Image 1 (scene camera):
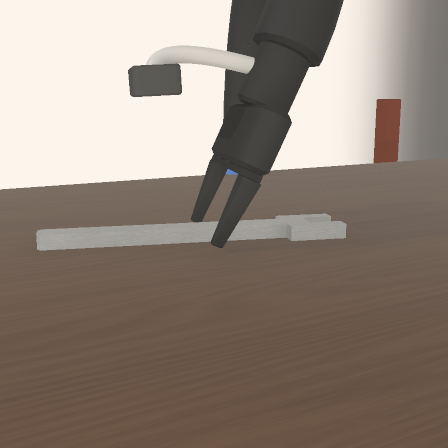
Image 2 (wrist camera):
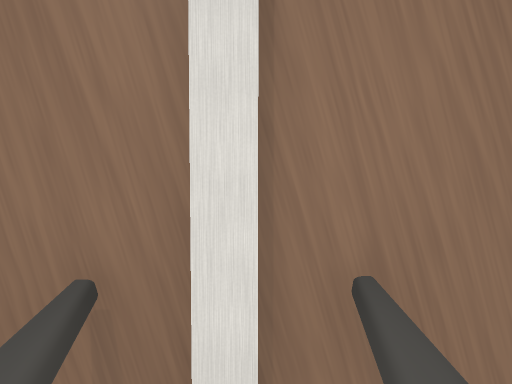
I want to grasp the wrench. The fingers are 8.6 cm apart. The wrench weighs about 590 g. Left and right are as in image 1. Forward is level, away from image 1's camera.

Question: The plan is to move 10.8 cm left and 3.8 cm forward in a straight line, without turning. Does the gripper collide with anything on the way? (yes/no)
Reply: yes
